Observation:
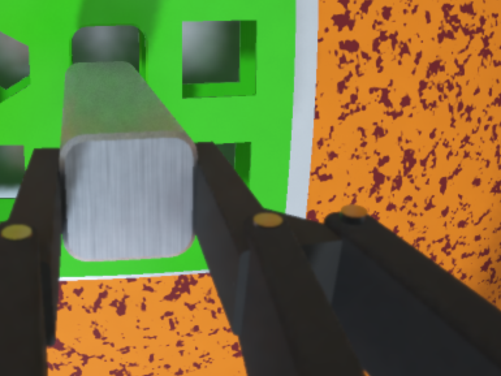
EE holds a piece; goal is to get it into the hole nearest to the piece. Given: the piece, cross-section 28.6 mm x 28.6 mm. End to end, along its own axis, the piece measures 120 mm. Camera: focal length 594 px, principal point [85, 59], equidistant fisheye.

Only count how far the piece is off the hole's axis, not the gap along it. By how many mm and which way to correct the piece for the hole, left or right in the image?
3.9 mm right

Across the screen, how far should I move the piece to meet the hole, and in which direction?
3.9 mm to the right

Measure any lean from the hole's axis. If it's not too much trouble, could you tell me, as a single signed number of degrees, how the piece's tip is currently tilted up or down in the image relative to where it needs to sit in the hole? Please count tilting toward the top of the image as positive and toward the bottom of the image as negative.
-3°

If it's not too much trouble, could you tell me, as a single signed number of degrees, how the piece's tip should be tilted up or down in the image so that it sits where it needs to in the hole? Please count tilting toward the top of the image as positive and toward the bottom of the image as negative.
+3°

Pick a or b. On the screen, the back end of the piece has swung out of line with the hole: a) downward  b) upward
b

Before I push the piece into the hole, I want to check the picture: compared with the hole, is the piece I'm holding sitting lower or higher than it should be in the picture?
lower
